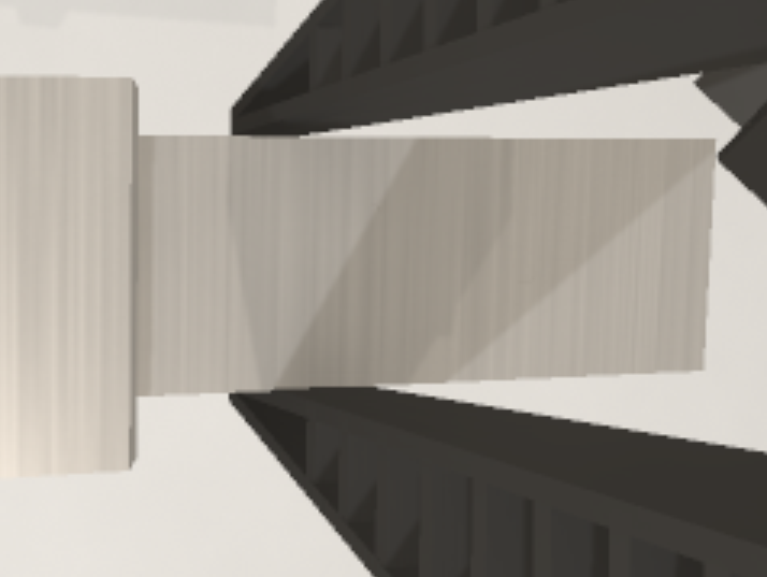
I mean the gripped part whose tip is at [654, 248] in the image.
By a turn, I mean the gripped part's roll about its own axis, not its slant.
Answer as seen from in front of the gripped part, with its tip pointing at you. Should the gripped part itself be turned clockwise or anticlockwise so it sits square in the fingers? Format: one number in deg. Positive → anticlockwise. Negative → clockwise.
-5
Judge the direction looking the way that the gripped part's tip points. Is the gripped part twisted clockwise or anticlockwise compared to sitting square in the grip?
Clockwise
